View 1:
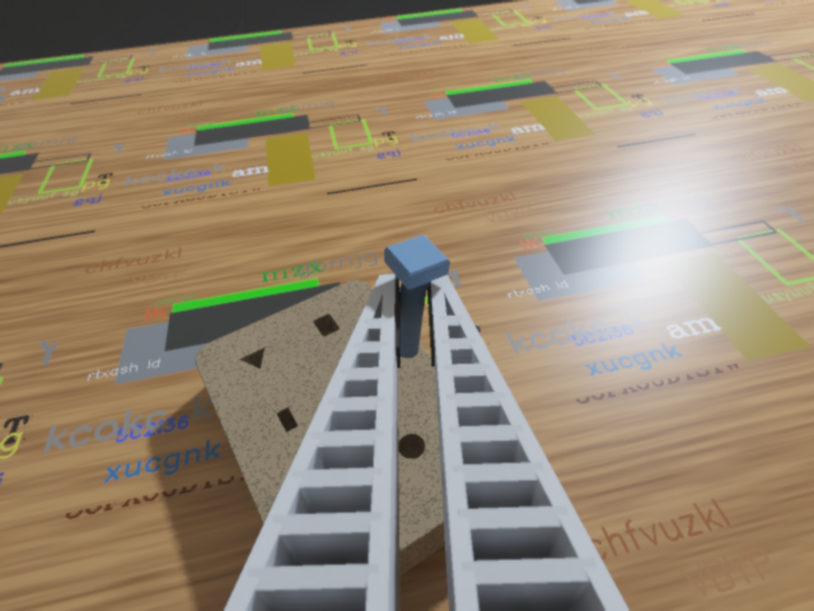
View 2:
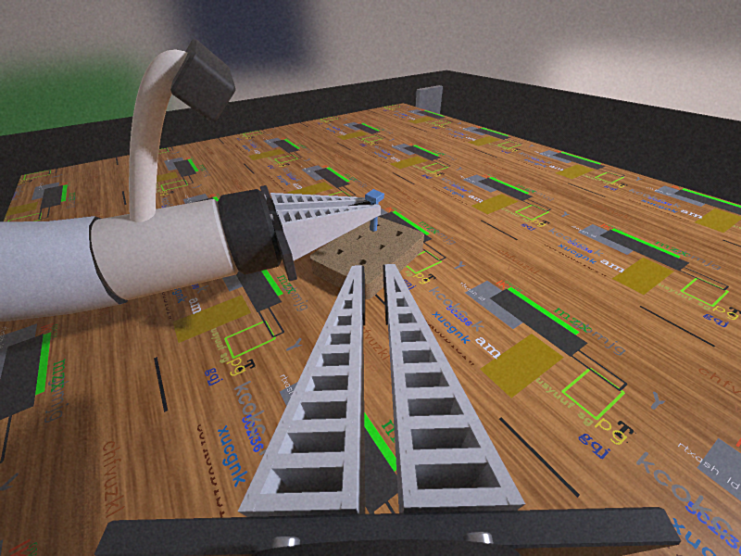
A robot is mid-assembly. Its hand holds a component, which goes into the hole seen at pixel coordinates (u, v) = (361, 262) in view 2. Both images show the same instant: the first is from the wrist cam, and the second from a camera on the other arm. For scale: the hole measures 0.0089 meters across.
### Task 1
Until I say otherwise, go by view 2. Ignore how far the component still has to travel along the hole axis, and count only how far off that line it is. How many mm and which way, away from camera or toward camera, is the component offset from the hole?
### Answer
4.1 mm away from the camera.
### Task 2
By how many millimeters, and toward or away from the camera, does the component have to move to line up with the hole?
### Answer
4.1 mm toward the camera.
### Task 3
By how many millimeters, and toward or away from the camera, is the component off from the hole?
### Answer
4.1 mm away from the camera.
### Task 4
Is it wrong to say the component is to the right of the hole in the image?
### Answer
No
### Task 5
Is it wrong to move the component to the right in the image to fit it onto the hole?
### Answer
Yes
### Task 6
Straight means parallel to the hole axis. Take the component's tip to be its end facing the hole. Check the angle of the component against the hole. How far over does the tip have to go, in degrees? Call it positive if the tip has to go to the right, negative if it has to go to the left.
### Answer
+2°
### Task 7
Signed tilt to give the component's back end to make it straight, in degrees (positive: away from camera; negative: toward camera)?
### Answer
+6°
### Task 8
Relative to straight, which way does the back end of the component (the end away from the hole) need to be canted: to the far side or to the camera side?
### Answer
Far side
